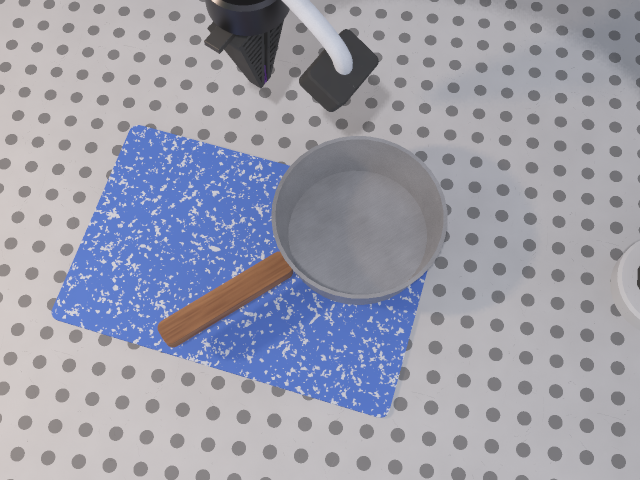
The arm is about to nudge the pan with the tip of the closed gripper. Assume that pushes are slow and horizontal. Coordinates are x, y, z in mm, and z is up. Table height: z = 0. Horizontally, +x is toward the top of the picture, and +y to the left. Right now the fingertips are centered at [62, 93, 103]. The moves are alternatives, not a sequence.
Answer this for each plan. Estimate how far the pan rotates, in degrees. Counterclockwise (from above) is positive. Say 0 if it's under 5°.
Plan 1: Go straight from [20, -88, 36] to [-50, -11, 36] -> -13
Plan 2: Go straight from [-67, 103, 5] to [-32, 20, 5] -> -18
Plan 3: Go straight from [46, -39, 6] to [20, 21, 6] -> 25
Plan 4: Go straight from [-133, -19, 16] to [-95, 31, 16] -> -22
